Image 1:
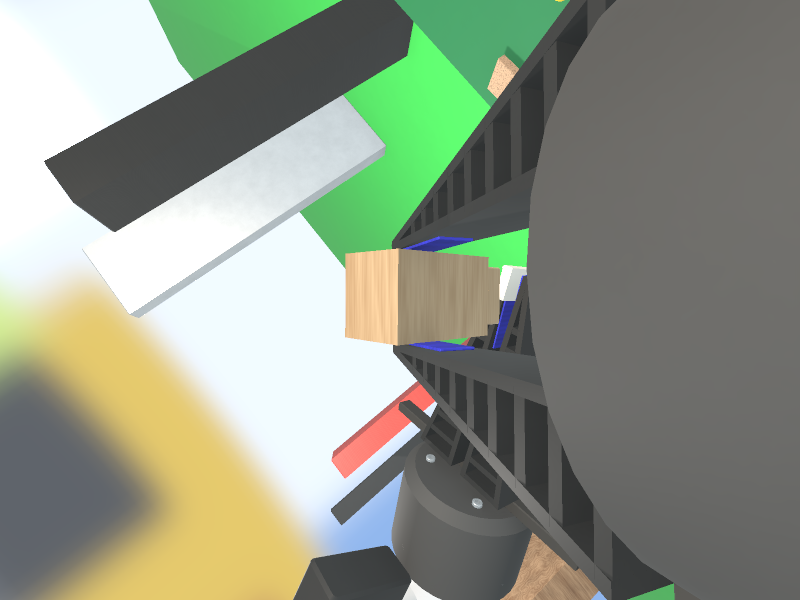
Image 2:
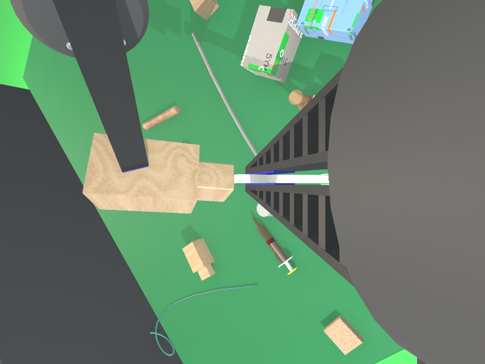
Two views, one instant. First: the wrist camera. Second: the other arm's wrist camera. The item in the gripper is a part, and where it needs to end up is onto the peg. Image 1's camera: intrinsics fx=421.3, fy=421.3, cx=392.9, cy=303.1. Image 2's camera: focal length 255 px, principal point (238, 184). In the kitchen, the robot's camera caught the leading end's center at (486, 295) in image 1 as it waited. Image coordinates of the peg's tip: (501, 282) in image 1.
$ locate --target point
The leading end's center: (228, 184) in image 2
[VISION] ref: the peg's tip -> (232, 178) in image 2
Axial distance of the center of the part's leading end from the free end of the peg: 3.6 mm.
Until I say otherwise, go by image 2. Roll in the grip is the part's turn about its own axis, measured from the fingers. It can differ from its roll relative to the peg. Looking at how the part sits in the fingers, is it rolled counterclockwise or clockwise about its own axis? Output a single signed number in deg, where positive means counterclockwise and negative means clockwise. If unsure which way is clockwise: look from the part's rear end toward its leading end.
-2
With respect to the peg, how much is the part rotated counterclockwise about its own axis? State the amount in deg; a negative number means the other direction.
18
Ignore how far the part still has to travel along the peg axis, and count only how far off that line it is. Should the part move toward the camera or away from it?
away
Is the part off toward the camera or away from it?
toward
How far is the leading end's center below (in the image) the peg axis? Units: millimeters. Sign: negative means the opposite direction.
3
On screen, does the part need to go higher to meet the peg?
Yes
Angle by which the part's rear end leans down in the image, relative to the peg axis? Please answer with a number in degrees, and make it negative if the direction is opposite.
-4
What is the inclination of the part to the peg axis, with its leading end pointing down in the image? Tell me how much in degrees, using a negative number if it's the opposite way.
4
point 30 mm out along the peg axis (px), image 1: (451, 279)
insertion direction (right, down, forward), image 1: [0.79, 0.01, 0.61]
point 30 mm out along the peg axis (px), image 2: (177, 178)
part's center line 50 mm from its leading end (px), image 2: (127, 176)
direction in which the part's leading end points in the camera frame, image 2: [0.96, 0.08, 0.25]
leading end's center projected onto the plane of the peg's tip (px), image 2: (235, 184)
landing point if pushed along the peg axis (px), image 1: (491, 295)
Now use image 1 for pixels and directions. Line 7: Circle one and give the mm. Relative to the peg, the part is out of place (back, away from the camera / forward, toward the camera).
Back, away from the camera, 5 mm
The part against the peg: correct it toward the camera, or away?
toward the camera
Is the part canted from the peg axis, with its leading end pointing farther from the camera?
yes
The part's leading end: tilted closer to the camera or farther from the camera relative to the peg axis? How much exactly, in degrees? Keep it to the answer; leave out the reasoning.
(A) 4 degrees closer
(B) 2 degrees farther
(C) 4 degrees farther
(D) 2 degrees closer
C
